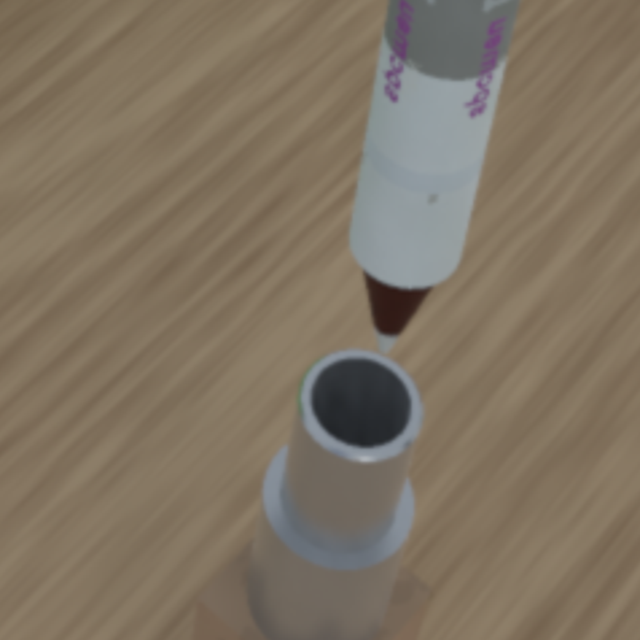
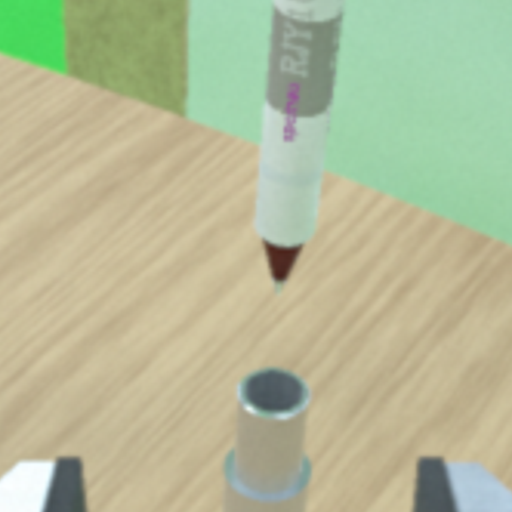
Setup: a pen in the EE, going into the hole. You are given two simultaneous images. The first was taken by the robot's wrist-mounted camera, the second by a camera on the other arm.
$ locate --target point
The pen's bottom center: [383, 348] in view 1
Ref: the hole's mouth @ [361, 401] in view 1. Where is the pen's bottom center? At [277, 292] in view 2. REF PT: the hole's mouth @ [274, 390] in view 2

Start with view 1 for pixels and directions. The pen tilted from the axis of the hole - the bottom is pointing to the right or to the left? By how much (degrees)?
Right, 1°
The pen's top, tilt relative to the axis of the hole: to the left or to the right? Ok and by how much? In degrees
Left, 1°
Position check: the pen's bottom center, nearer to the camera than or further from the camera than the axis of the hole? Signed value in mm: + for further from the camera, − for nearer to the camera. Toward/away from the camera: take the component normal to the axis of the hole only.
-5.5
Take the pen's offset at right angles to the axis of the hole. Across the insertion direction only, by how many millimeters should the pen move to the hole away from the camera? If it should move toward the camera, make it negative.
+5.5 mm
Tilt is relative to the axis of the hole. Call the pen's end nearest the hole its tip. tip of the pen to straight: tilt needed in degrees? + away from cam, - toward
+4°
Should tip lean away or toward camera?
away
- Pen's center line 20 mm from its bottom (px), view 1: [410, 218]
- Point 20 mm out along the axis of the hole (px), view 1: [384, 300]
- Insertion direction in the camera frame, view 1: [-0.02, 0.70, 0.72]
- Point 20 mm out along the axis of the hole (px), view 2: [280, 311]
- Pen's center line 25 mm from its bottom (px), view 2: [289, 187]
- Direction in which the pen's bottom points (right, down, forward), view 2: [-0.06, 0.60, 0.80]
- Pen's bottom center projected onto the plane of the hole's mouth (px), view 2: [271, 370]
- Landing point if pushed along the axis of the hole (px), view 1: [360, 447]
